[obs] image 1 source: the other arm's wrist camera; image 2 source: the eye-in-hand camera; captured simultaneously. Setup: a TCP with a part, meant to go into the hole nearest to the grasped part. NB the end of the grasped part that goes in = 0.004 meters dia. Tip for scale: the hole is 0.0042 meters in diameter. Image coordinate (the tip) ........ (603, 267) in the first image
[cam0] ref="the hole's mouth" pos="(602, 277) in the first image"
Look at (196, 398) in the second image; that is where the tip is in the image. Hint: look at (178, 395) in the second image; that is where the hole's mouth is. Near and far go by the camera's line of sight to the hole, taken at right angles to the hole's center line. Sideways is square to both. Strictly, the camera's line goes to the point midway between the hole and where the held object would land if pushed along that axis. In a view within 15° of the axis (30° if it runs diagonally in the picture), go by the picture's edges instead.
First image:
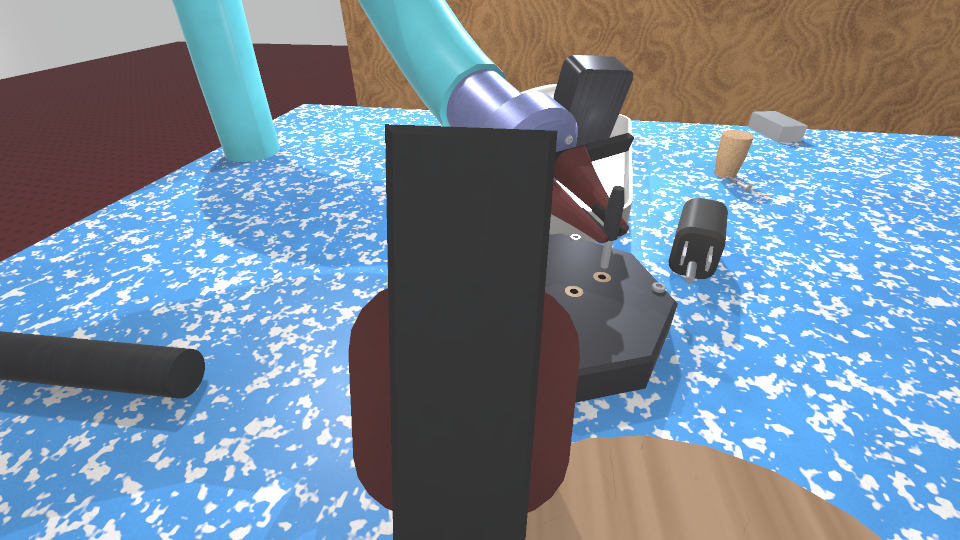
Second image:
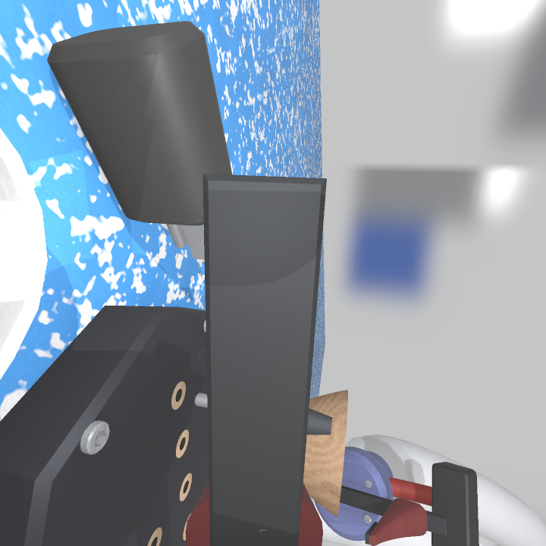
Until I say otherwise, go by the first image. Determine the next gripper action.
It's lined up and straight, so guide it straight in.
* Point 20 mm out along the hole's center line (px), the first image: (608, 244)
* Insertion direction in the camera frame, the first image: [0.01, 0.81, 0.58]
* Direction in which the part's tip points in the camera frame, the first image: [0.01, 0.81, 0.58]
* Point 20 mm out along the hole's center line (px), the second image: (235, 406)
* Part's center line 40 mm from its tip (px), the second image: (318, 423)
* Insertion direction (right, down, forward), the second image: [-0.97, -0.10, 0.23]
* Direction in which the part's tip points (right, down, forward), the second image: [-0.97, -0.10, 0.23]
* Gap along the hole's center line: 0.0064 m
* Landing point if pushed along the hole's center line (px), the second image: (178, 395)
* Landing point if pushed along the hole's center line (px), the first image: (602, 277)
